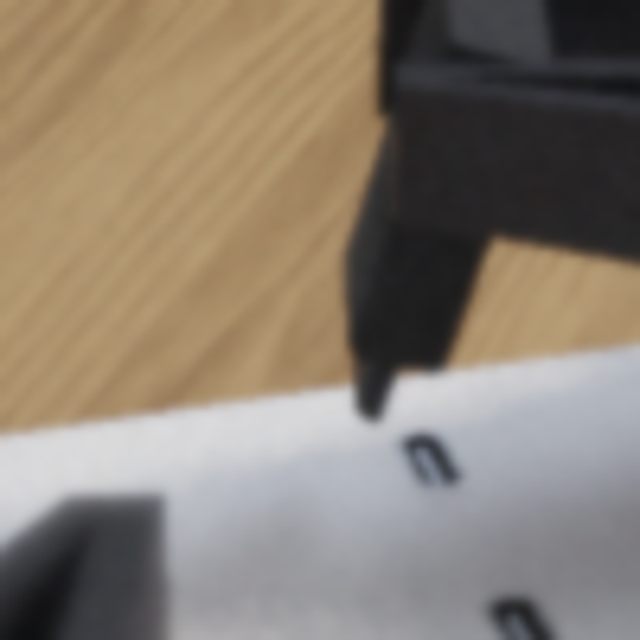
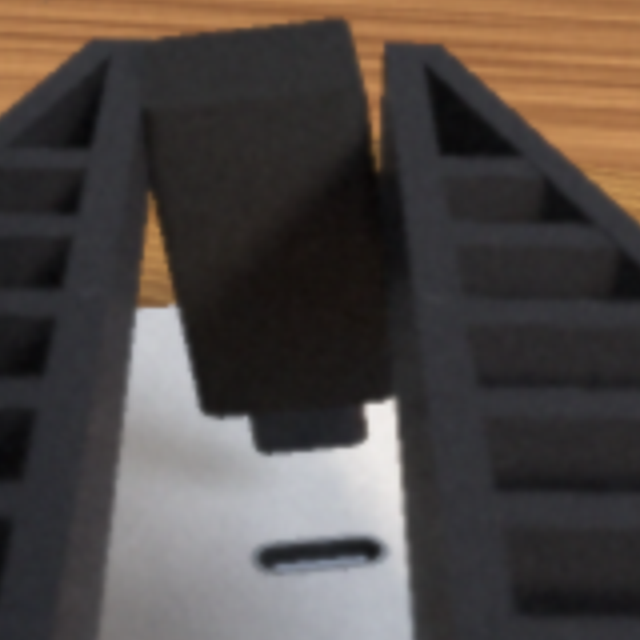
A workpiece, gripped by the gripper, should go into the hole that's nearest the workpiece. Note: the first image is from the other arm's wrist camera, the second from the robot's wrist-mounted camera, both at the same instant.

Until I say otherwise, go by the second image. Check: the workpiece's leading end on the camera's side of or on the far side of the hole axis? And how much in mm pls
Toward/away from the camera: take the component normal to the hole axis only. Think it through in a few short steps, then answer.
The second image: tip at [311, 440], hole at [320, 554]
The first image: tip at [366, 394], hole at [430, 460]
Let g be the gap along the axis, d the offset away from the second image's camera, and s the offset to the right in the second image
s ≈ -0.8 mm
In the second image it looks 8.0 mm out along the axis: 0.83 g + 0.56 d = 8.0
In the first image it looks -4.7 mm across the axis (right is positive): -1.0 d - 0.03 s = -4.7
Solving: g = 6.5 mm, d = 4.7 mm
=> far side, 4.7 mm

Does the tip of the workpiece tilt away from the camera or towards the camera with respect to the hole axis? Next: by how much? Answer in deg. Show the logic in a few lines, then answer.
If it were straight, the workpiece would be seen about 59° from end-on
It's seen about 42° from end-on
Its rear end leans 59 - 42 = 17° towards the camera, so its tip points away from the camera
=> away, 17 degrees

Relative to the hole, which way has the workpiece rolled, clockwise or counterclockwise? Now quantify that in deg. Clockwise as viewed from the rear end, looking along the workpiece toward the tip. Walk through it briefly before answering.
Across its tip, its midline runs from [254, 445] to [368, 434]
Matched to the hole, that would run from [255, 453] to [367, 426]
So it's rolled about 11° clockwise
=> clockwise, 11 degrees

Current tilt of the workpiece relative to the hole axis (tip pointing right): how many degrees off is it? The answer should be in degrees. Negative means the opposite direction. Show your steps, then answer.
Tip at [311, 440]
30 mm back along its center line: [255, 115]
If it were straight, that would be at [317, 43]
The difference has a component of 58.5 px left
At about 15.73 px/mm, that's 58.5 / 15.73 = 3.7 mm
Its rear end leans asin(3.7 / 30) = 7° that way, so its tip points right
=> 7
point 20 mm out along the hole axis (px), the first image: [423, 225]
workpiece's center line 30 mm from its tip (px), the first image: [479, 59]
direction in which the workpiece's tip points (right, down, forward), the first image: [-0.29, 0.74, 0.61]
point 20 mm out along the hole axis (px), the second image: [324, 300]
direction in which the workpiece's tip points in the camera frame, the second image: [0.12, 0.76, 0.64]
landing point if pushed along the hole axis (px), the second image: [310, 516]
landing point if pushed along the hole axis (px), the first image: [369, 467]

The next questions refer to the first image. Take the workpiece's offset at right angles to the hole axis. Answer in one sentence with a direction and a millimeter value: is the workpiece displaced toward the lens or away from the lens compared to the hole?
It is displaced 0.9 mm toward the lens.

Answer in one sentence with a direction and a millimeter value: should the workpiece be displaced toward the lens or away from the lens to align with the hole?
It should be displaced 0.9 mm away from the lens.
